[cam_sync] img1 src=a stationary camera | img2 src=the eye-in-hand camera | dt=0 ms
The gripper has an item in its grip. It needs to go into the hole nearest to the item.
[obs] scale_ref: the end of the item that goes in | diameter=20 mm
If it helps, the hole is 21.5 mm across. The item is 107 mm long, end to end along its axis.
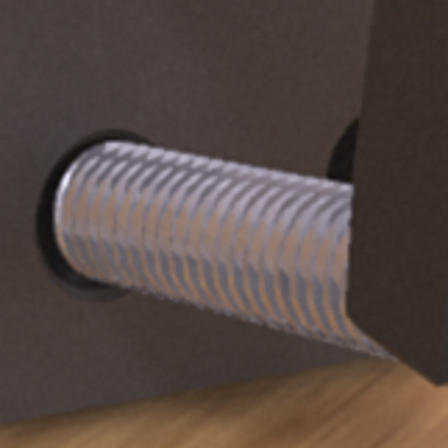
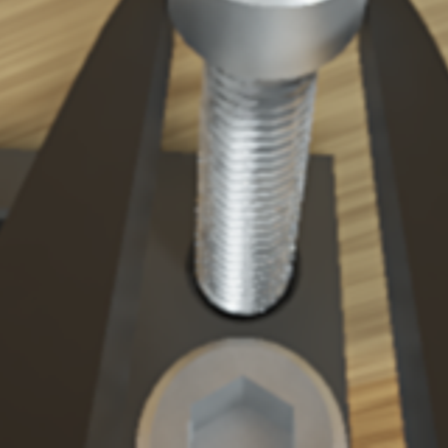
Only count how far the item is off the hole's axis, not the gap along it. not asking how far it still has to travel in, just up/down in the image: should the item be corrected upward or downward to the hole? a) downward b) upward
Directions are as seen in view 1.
a
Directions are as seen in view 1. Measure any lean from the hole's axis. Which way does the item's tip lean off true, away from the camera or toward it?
Away
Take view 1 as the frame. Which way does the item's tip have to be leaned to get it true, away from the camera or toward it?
Toward
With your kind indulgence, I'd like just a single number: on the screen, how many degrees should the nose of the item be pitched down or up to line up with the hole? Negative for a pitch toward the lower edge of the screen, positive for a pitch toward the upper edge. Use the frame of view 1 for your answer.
+2.2°
